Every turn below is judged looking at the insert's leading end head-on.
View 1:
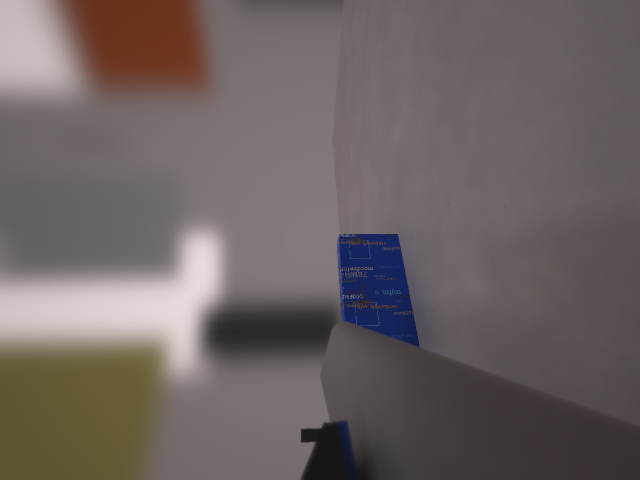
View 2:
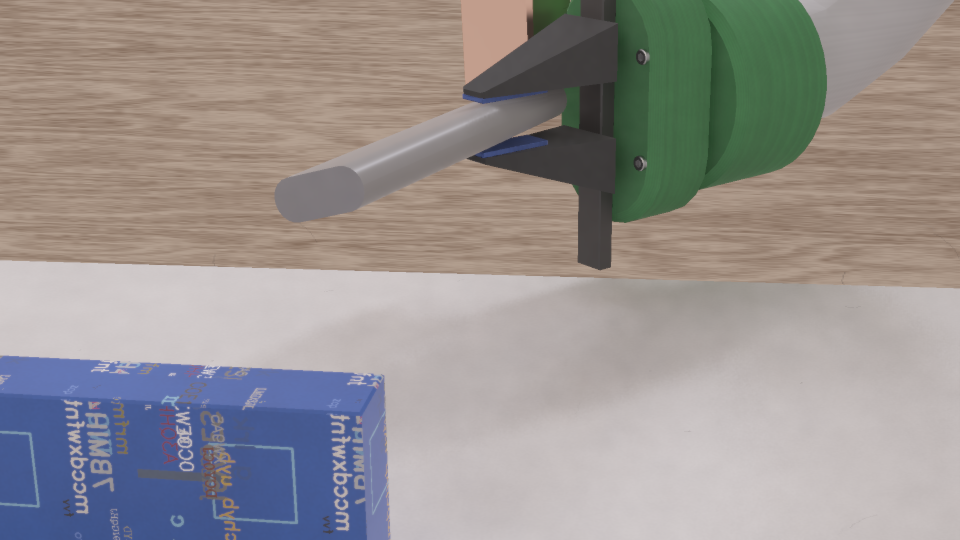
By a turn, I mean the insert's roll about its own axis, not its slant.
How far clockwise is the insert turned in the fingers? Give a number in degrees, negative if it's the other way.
-17

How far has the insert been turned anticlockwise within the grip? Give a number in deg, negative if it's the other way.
17

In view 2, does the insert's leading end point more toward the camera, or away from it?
Toward
